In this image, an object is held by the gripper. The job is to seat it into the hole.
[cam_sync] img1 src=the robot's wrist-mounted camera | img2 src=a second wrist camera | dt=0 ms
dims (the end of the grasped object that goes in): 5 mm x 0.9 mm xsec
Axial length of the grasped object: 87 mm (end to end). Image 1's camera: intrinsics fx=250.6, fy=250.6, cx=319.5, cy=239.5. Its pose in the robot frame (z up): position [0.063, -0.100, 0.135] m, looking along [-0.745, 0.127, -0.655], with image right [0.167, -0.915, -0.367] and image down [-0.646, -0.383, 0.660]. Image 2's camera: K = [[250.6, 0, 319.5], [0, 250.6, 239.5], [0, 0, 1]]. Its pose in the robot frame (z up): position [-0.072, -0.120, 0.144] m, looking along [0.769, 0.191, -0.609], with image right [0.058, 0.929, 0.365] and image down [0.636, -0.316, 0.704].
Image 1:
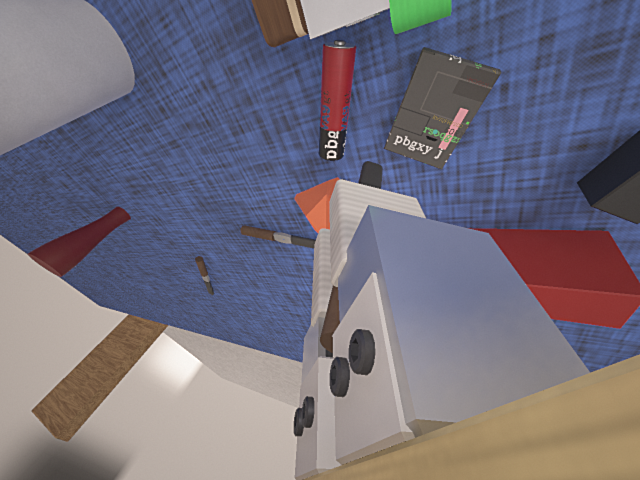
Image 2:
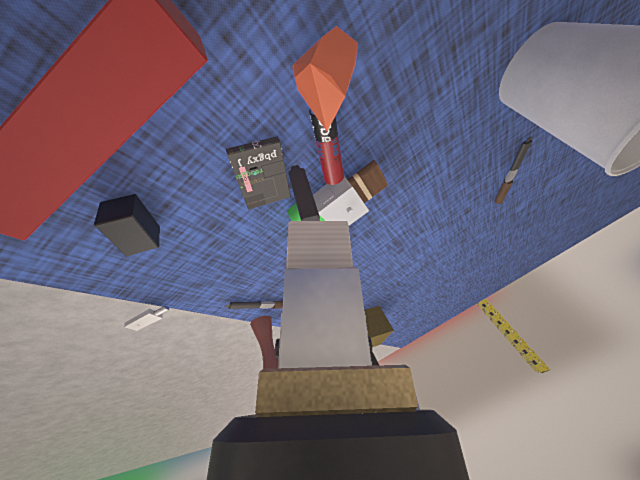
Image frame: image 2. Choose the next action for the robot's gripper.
Swing the object's rear end 9° right and 6° closer to the camera, pivoting on its tip. Shift the object 22 mm left and 5 mm farther from the camera. Then push it straight in.
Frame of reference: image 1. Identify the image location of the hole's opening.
(431, 138)
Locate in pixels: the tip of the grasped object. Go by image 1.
(373, 163)
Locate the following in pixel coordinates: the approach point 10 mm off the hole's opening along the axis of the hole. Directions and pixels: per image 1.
(429, 147)
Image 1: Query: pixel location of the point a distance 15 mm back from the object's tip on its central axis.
(370, 177)
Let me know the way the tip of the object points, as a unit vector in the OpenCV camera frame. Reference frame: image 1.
[0.22, -0.62, 0.75]
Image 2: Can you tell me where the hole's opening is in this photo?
(253, 168)
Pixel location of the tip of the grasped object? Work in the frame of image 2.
(294, 165)
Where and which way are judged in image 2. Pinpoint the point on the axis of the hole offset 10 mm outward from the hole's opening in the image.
(256, 177)
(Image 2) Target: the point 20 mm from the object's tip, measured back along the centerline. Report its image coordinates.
(302, 192)
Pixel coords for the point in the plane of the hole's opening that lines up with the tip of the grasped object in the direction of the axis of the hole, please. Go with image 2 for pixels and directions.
(283, 145)
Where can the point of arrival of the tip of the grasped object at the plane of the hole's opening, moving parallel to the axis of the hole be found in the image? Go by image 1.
(383, 142)
